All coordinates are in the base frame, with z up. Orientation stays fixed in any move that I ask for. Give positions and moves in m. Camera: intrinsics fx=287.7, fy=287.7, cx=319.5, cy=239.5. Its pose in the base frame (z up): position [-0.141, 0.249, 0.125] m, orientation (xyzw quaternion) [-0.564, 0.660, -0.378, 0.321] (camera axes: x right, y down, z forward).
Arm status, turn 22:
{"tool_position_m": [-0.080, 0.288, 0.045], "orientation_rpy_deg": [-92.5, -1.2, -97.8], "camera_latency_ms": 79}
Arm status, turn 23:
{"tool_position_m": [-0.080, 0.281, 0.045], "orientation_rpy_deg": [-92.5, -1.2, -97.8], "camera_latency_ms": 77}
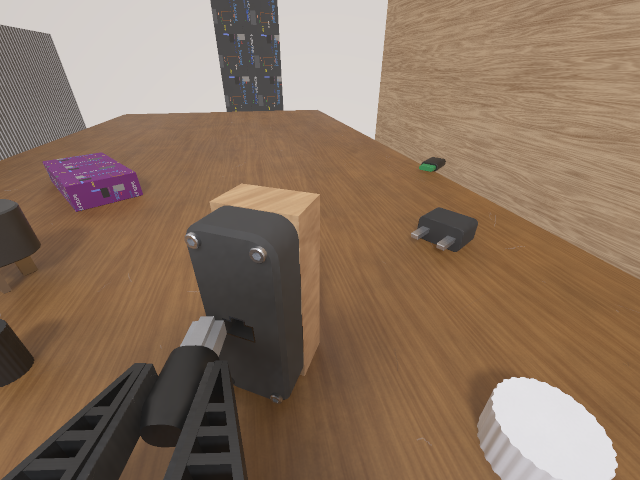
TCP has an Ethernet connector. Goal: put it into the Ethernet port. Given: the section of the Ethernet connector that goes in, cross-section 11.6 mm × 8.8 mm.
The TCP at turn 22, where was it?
[-0.080, 0.288, 0.045]

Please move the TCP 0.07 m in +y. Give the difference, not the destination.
[0.000, 0.070, 0.000]

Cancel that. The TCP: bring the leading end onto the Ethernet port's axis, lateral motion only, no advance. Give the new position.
[-0.085, 0.271, 0.045]

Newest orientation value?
[-92.5, -1.2, -97.8]
